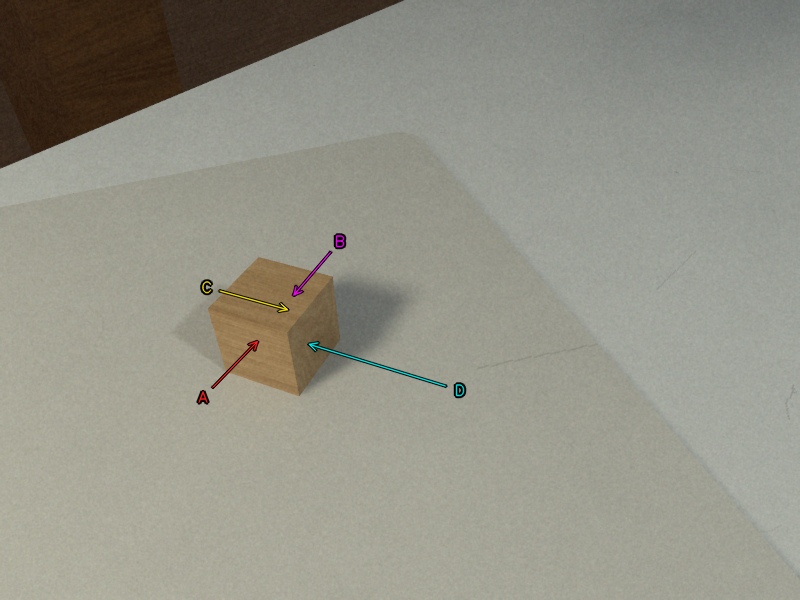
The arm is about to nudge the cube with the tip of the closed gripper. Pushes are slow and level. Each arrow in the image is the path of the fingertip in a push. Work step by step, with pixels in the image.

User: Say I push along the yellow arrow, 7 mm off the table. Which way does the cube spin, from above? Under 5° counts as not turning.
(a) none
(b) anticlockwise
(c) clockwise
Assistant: Center of mass: [278, 325]
Path: [219, 290] to [287, 309]
Looking along the push, its line passes 13 mm left of the center of mass.
Pushing on the left turns it clockwise.
Answer: c
